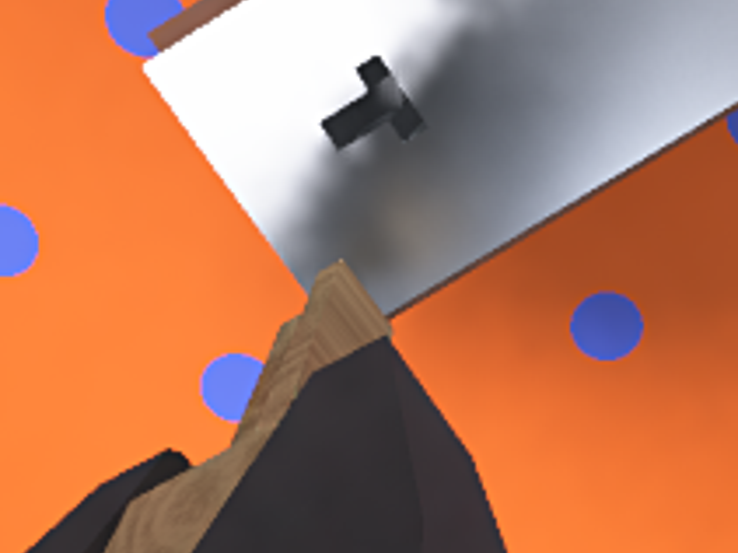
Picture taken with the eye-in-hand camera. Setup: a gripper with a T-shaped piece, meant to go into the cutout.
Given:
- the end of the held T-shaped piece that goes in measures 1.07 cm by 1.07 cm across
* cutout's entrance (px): (365, 114)
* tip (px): (329, 315)
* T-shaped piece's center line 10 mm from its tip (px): (315, 357)
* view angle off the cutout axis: 15 deg
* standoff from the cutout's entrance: 10.6 mm
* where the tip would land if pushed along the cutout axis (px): (349, 287)
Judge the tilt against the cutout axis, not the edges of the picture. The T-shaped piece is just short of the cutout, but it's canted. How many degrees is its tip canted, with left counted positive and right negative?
+3°
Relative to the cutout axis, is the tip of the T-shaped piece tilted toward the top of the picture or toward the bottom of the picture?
up
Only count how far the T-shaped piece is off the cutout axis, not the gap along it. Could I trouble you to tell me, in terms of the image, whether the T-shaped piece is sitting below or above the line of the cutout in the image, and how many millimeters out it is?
Below, 22.2 mm
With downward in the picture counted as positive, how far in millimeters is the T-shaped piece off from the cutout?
+22.2 mm
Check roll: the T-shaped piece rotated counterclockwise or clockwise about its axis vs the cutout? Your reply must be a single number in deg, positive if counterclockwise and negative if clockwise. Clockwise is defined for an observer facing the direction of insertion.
-2
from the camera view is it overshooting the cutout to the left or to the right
to the left
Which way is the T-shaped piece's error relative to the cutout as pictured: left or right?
Left
